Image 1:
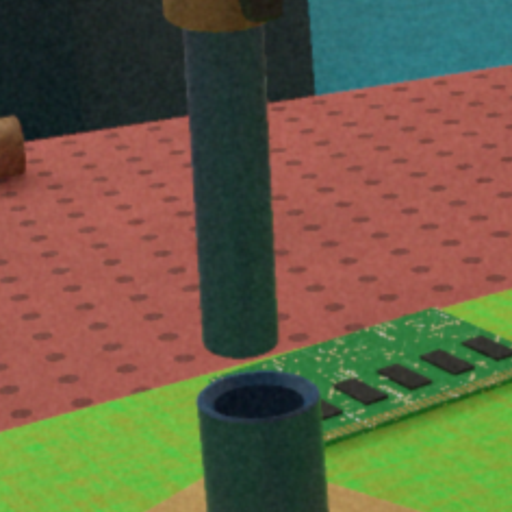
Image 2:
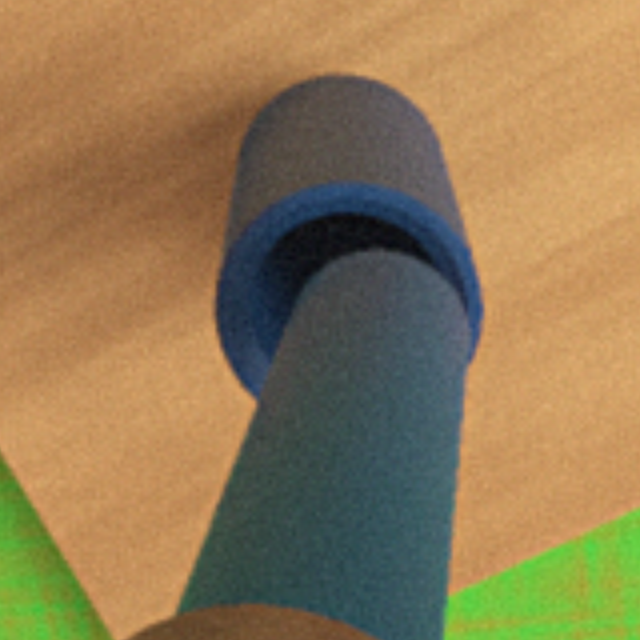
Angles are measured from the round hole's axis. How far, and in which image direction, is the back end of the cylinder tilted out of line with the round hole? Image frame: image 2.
6° to the left
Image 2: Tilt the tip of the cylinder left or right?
Left
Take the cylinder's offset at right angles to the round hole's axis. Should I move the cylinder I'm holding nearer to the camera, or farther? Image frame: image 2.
I should move it farther.
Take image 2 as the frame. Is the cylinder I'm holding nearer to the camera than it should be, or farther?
It's nearer than it should be.
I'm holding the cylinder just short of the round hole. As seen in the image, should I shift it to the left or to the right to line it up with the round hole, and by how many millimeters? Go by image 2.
To the left, 2.5 mm
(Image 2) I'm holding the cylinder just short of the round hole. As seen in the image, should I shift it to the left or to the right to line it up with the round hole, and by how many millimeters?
To the left, 2.5 mm
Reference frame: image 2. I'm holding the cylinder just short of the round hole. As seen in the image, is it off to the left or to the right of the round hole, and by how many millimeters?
To the right, 2.5 mm
